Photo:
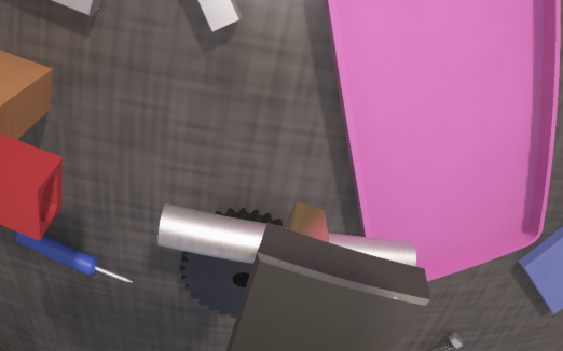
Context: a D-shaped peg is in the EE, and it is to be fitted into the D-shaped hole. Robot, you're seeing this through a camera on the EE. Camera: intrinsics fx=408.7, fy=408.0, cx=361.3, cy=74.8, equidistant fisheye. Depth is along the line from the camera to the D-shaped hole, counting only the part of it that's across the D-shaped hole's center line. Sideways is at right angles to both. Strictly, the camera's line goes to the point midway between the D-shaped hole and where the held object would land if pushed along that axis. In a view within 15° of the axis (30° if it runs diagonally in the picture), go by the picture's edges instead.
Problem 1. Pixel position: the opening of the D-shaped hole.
(50, 198)
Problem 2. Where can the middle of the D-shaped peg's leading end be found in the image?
(162, 224)
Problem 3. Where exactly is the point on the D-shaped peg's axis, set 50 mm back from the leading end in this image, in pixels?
(338, 253)
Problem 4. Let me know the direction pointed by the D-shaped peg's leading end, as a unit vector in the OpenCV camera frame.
[-0.93, -0.23, -0.30]
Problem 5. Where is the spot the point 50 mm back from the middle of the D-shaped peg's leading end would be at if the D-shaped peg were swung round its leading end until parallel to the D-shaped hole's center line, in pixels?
(335, 259)
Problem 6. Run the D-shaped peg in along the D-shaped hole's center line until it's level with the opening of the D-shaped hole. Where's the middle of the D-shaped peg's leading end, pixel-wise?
(56, 190)
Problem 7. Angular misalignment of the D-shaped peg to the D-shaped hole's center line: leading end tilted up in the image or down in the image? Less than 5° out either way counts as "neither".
neither
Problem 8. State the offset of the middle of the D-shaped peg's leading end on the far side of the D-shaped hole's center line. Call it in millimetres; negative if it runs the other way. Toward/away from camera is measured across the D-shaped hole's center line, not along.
3
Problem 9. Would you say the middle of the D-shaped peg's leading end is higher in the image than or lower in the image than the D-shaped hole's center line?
Higher
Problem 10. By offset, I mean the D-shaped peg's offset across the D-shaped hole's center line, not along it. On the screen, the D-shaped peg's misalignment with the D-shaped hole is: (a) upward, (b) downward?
(a) upward
